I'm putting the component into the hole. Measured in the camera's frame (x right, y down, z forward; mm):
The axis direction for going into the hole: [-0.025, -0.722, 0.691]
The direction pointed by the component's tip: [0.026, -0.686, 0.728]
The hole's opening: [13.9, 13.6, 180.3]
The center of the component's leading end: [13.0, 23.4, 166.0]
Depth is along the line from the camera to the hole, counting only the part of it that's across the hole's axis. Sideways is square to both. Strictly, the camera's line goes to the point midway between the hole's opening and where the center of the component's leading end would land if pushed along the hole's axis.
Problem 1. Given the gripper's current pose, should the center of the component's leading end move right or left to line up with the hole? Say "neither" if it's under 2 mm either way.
neither

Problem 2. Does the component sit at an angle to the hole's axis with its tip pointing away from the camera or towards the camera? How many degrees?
away, 3°

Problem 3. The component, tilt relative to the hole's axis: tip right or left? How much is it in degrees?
right, 3°

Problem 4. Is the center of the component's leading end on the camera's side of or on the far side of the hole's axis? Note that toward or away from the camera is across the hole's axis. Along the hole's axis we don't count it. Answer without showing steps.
camera's side
